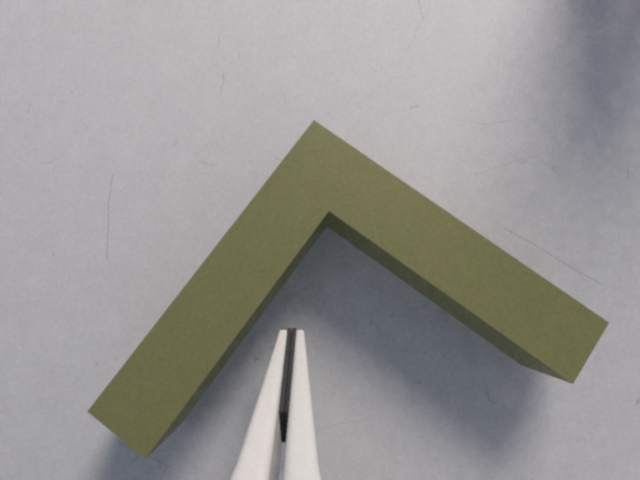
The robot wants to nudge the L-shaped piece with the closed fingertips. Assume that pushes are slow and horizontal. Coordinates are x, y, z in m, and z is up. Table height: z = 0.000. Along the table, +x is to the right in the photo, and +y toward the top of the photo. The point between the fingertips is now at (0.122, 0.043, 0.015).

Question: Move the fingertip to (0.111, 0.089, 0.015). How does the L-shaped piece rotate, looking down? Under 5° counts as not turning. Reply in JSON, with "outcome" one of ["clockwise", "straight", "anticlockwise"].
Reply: {"outcome": "clockwise"}
